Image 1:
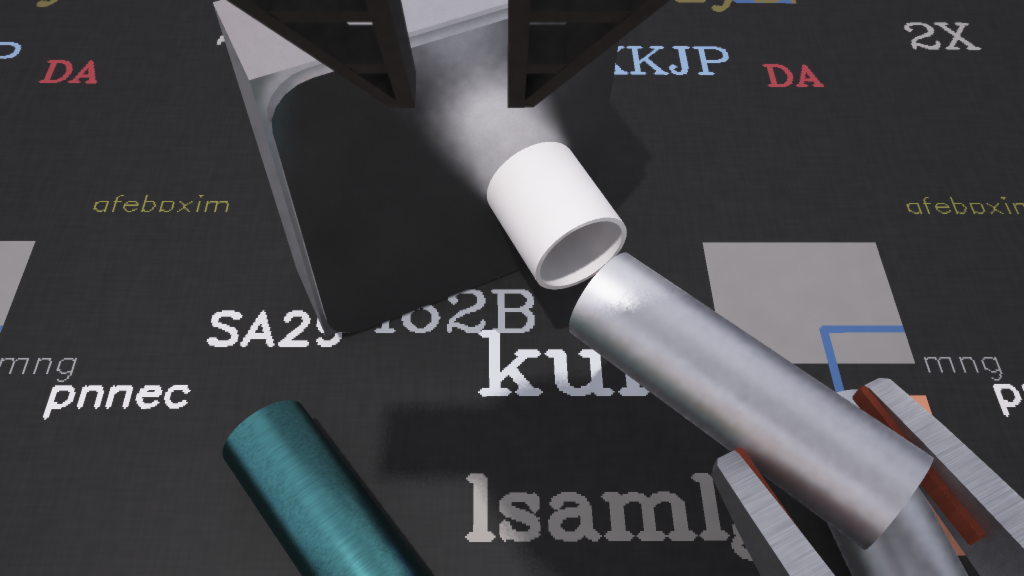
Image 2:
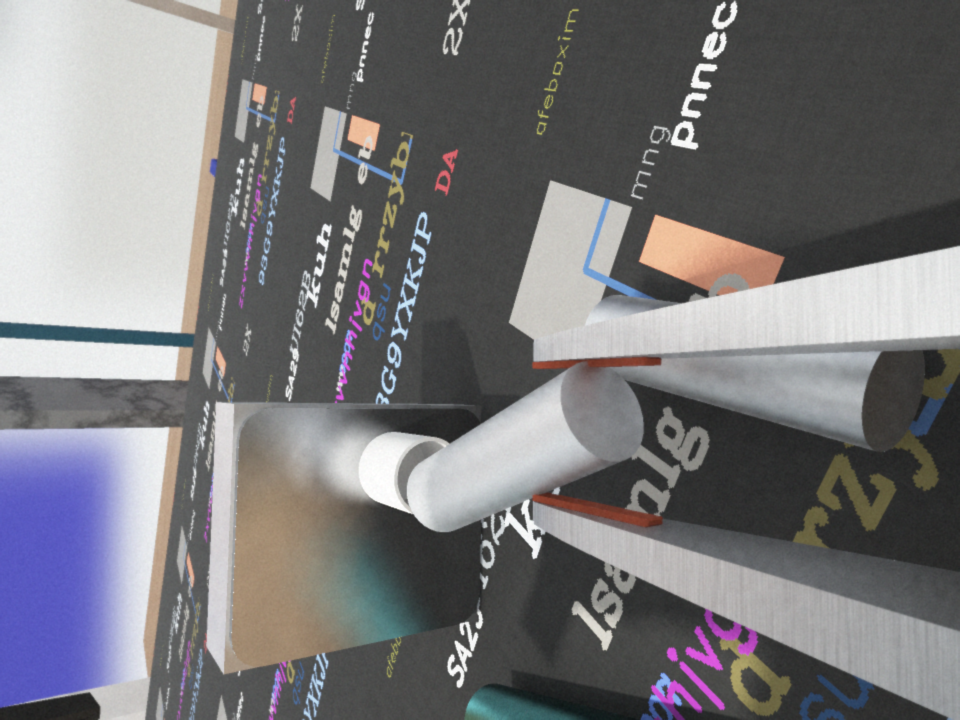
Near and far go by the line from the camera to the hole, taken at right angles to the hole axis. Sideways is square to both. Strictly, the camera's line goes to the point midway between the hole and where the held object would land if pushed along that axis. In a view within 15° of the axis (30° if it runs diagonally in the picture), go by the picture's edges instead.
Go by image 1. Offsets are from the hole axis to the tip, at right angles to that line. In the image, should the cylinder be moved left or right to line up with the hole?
Right
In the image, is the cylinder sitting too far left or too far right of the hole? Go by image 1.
Left
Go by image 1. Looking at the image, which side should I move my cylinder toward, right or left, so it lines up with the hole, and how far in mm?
Right, 1.7 mm
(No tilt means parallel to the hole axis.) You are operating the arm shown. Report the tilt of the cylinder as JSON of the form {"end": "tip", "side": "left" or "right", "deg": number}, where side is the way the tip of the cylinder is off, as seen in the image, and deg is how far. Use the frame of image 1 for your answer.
{"end": "tip", "side": "left", "deg": 20}
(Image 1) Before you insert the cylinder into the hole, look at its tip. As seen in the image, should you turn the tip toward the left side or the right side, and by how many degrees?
The right side, 20 degrees
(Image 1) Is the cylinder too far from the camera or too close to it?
Too close to the camera, by 5.2 mm.
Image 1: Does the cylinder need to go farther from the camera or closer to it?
Farther from the camera, by 5.2 mm.
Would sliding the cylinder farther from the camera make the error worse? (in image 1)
No
